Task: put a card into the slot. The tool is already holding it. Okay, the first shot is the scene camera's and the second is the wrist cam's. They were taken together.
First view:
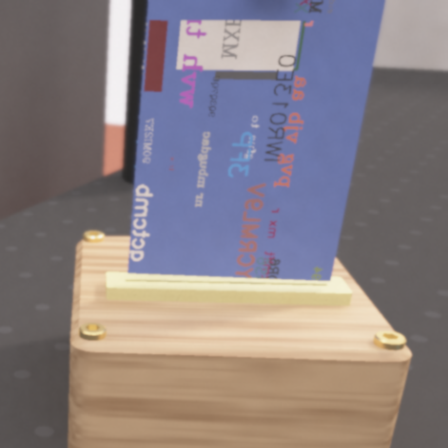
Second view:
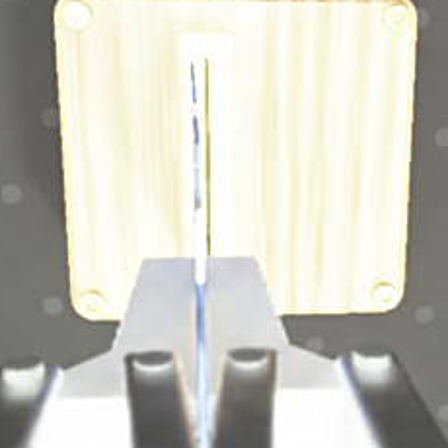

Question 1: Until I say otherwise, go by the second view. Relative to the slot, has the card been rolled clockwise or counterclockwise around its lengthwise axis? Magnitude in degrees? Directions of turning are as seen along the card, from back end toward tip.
0 deg
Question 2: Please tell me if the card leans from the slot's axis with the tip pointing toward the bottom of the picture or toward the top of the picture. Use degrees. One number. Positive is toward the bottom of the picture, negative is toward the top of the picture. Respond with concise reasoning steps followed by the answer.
Tip at (194, 173)
50 mm back along its center line: (197, 240)
If it were straight, that would be at (194, 236)
The difference has a component of 4.8 px toward the bottom of the picture
At about 5.04 px/mm, that's 4.8 / 5.04 = 1.0 mm
Its back end leans asin(1.0 / 50) = 1° that way, so its tip points toward the top of the picture
So: -1
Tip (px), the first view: (227, 277)
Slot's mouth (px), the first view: (224, 282)
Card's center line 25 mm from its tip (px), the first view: (239, 187)
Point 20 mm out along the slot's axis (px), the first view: (232, 212)
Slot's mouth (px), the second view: (207, 170)
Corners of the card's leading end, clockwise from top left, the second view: (190, 65), (194, 65), (197, 273), (194, 273)
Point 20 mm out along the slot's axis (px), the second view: (208, 191)
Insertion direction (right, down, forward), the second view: [-0.12, -0.29, 0.95]
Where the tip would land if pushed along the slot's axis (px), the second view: (194, 170)
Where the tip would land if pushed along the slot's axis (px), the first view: (226, 286)
